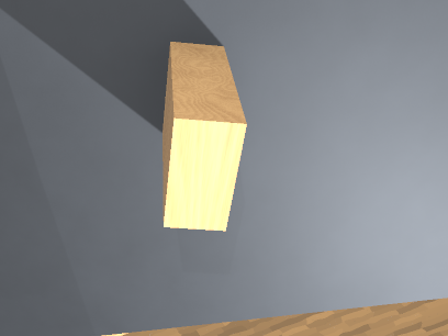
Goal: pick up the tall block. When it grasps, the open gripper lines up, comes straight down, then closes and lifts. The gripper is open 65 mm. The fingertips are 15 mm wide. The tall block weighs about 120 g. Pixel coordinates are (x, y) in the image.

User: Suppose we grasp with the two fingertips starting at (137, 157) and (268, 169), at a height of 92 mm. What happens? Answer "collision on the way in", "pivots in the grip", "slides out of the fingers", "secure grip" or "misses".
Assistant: secure grip
